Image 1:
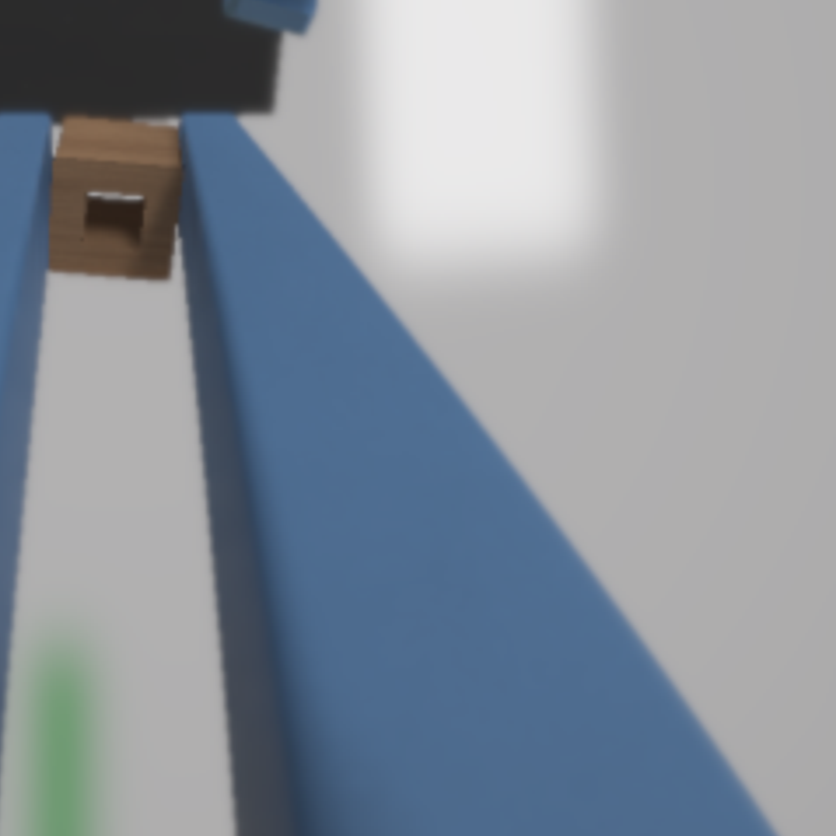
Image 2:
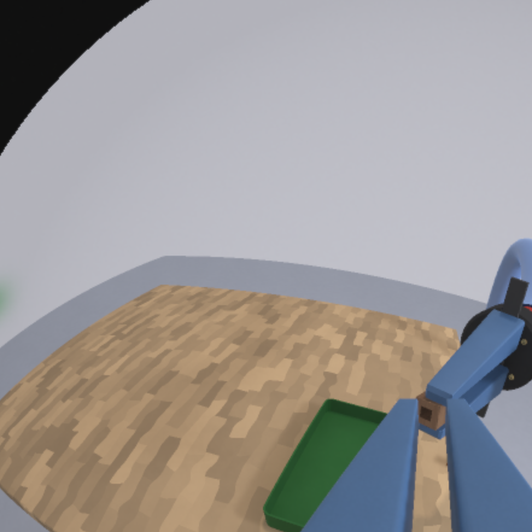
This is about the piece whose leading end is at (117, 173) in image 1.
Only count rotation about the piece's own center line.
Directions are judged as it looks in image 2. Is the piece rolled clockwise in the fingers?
No
